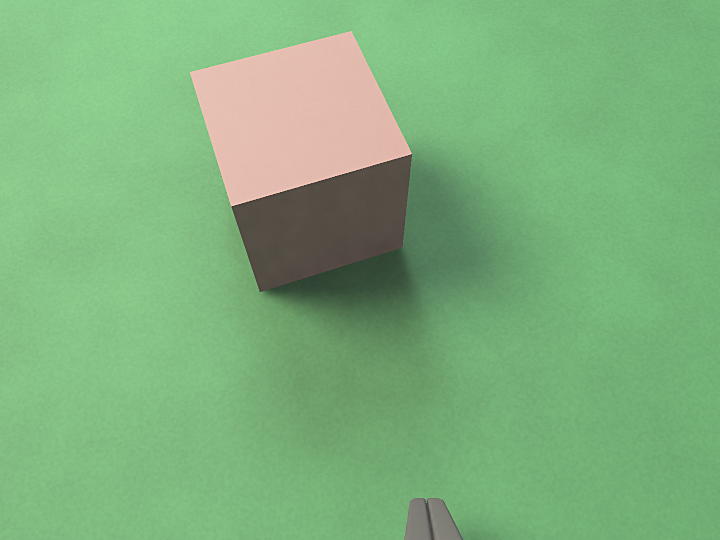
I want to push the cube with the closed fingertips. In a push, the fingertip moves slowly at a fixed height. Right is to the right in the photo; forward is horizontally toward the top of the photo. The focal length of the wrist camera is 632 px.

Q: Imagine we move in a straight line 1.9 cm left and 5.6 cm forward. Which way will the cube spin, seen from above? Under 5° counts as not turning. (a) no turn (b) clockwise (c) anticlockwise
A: a
